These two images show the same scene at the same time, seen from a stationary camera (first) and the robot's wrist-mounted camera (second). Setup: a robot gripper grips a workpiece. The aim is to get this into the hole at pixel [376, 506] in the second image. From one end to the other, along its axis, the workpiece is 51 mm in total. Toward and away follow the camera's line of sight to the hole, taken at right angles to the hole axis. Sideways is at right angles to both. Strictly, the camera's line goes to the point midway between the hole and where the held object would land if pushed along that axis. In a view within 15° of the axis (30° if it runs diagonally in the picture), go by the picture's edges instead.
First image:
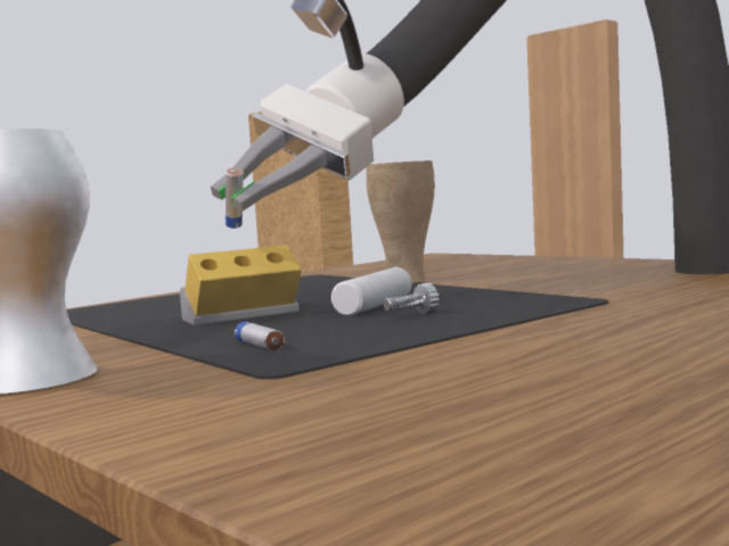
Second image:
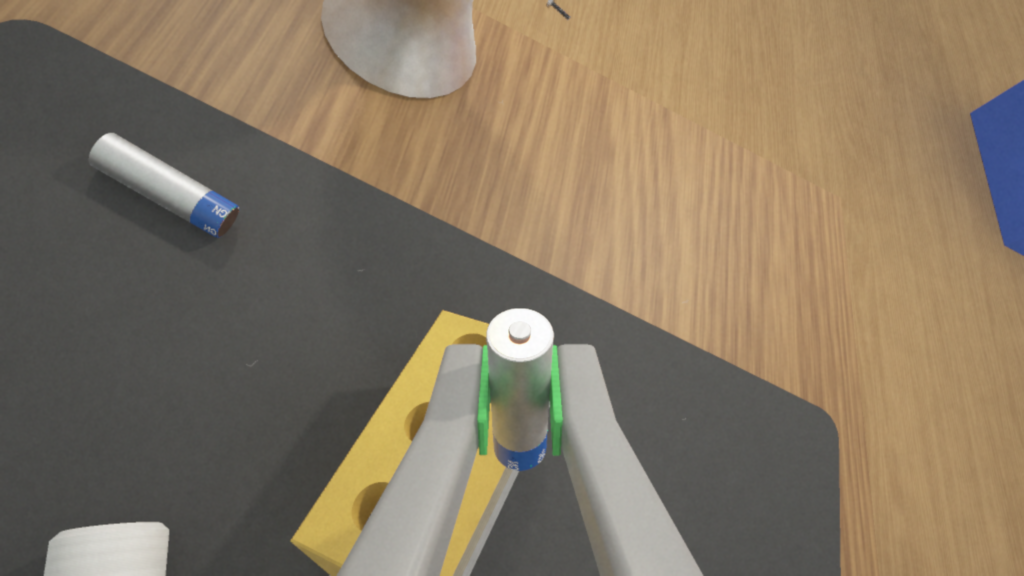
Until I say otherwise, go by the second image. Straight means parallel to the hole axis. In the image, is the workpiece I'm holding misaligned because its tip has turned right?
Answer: No
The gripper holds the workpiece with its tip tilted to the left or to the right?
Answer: The tip is tilted to the left.
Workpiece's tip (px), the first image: [233, 224]
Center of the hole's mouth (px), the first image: [274, 257]
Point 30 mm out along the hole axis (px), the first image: [280, 229]
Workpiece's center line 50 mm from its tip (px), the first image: [234, 171]
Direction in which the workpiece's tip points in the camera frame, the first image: [-0.10, 0.83, 0.56]
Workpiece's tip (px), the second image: [519, 446]
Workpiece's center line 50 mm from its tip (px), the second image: [519, 333]
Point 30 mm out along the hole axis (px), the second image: [339, 459]
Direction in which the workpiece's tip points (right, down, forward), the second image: [0.00, 0.68, 0.73]
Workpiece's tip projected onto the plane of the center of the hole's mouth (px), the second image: [525, 466]
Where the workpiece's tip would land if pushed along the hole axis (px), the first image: [232, 236]
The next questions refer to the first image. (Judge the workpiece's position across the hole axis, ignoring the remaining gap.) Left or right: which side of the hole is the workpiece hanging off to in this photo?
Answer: left
